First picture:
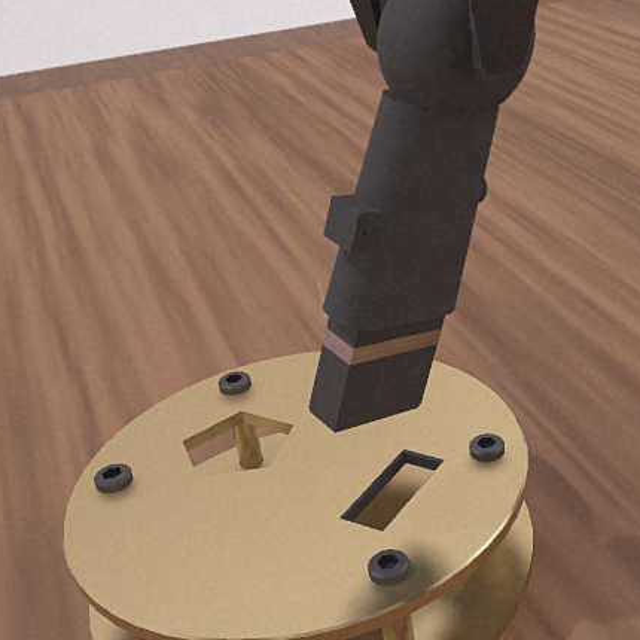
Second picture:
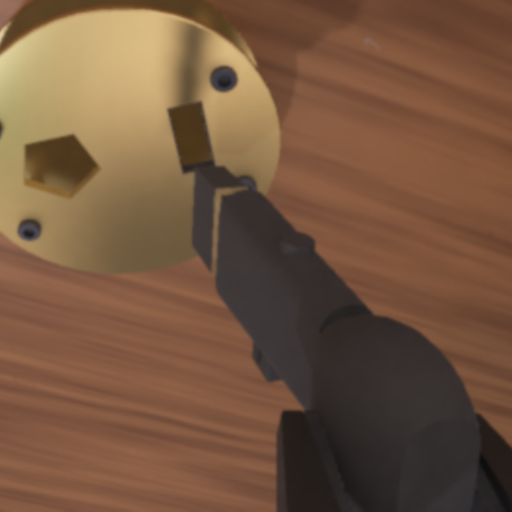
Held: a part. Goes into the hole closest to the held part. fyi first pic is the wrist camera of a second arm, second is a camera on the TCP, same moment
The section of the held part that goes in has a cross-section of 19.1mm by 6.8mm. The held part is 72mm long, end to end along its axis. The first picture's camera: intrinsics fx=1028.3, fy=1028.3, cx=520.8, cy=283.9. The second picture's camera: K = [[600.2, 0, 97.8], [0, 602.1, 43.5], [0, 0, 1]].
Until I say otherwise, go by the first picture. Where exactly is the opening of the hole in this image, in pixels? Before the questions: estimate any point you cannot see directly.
x=393, y=488

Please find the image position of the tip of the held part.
x=365, y=410

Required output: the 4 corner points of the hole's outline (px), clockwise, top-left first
x=404, y=450, x=441, y=460, x=381, y=529, x=342, y=517

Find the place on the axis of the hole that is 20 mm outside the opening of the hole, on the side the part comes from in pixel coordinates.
x=380, y=394

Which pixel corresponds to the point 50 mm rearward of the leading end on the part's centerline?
x=436, y=126

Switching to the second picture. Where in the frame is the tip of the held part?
x=206, y=204

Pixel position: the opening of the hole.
x=192, y=138

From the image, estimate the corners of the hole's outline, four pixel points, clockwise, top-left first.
x=168, y=109, x=200, y=102, x=214, y=166, x=184, y=172

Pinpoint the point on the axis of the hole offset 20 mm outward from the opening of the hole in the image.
x=204, y=190

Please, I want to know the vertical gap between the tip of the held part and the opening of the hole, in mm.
19.6 mm

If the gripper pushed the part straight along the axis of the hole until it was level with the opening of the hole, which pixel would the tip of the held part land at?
x=194, y=152

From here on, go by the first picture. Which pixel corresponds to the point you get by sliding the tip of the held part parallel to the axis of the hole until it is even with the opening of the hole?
x=379, y=502

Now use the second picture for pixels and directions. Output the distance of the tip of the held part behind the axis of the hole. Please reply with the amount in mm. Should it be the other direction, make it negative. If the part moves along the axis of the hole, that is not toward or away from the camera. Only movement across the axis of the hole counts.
+4.4

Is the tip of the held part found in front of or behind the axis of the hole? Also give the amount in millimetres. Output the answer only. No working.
behind, 4.4 mm

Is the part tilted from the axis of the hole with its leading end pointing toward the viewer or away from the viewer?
away

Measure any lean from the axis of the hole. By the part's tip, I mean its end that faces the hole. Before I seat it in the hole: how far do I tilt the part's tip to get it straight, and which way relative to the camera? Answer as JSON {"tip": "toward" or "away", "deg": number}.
{"tip": "toward", "deg": 12}

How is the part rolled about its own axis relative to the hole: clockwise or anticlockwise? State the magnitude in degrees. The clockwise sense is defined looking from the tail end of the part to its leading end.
clockwise, 16°

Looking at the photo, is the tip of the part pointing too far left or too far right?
It's pointing too far left.

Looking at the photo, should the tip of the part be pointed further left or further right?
It should be pointed further right.

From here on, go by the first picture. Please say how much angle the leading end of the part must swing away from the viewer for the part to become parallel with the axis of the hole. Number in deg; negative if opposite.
+1
